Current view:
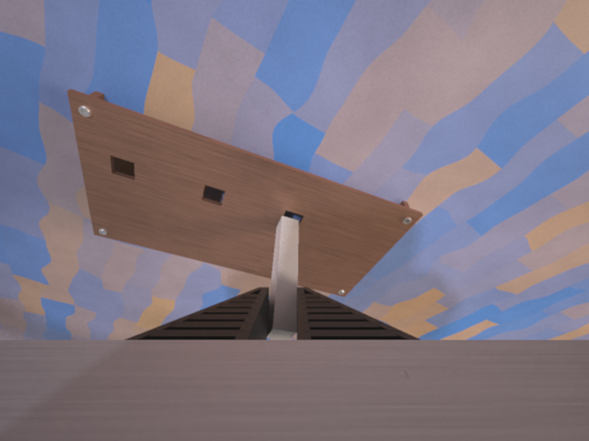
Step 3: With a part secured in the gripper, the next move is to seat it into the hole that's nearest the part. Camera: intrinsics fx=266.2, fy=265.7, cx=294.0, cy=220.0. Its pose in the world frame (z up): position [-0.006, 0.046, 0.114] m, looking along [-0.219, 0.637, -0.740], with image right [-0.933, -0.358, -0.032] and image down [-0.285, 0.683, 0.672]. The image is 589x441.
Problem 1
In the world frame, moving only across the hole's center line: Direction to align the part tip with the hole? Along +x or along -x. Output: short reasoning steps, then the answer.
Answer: Move right ≈ 2.0 mm, along [-0.95, -0.30, 0.00]
Move to the far side ≈ -2.1 mm, along [-0.30, 0.95, 0.00]
x: 2.0 × -0.95 + -2.1 × -0.3 = -1.3 mm
Answer: -x
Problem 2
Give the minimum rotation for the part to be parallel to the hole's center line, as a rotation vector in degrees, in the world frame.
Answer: [1, 1, 0]
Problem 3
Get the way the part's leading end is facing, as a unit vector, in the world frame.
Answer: [0.02, -0.02, -1.00]
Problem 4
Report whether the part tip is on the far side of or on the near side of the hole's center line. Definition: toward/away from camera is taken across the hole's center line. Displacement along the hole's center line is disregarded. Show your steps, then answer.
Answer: Leading end at (287, 223), hole at (291, 219)
Gap along the axis ≈ 0.9 mm
Pushed straight in, it lands at (287, 222)
Its miss has a component of 3.1 px to the far side
Scale that way ≈ 1.44 px/mm
Offset = 3.1 / 1.44 = 2.2 mm
Answer: Far side
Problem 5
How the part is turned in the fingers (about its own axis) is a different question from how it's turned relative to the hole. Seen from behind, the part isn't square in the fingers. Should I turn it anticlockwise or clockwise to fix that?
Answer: anticlockwise
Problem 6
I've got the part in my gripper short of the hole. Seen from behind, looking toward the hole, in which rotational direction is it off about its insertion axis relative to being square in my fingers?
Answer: Clockwise
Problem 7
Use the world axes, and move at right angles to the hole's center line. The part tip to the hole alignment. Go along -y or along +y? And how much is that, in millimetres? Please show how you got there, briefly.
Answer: Move right ≈ 2.0 mm, along [-0.95, -0.30, 0.00]
Move to the far side ≈ -2.1 mm, along [-0.30, 0.95, 0.00]
y: 2.0 × -0.3 + -2.1 × 0.95 = -2.6 mm
Answer: -y, 2.6 mm
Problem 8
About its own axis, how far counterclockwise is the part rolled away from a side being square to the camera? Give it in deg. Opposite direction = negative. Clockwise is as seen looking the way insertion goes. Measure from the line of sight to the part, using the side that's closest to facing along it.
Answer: -17
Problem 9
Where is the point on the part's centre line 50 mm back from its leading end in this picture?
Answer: (282, 317)
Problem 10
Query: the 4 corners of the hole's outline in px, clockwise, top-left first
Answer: (285, 210), (304, 215), (297, 228), (279, 223)
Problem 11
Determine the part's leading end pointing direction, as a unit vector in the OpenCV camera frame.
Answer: [0.02, -0.69, 0.72]
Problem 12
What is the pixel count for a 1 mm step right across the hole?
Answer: 2.0
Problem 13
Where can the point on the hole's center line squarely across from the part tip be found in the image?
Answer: (291, 220)
